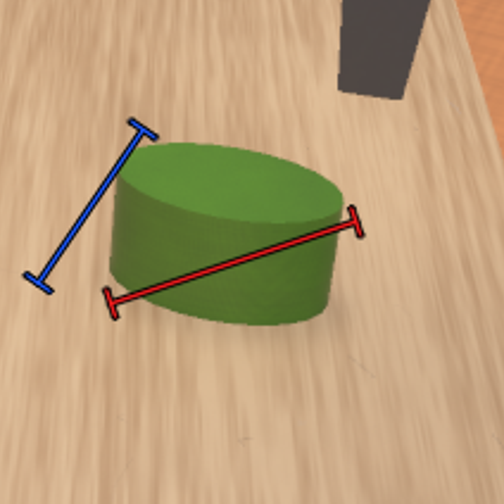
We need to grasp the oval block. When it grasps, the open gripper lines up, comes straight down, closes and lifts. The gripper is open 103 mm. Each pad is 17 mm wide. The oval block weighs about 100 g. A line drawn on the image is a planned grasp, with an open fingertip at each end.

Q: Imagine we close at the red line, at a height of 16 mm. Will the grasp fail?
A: No
